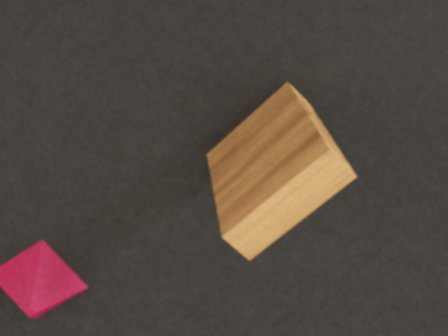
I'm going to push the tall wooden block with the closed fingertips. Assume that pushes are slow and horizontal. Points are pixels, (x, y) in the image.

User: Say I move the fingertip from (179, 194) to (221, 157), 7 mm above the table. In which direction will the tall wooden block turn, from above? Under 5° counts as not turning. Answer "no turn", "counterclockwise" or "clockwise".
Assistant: no turn
